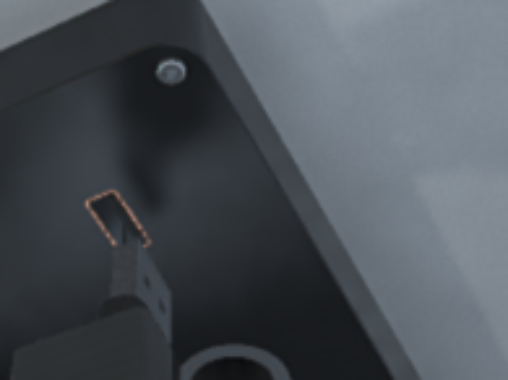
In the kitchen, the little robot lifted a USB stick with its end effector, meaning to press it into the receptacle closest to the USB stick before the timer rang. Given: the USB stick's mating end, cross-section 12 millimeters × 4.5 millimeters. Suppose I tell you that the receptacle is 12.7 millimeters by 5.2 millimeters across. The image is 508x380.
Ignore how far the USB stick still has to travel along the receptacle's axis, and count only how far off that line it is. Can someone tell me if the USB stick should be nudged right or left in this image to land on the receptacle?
It should be nudged left.

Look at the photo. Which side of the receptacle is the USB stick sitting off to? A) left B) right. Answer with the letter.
B

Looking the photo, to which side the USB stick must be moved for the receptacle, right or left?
Left

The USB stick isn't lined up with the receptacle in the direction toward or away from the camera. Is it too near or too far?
Too far
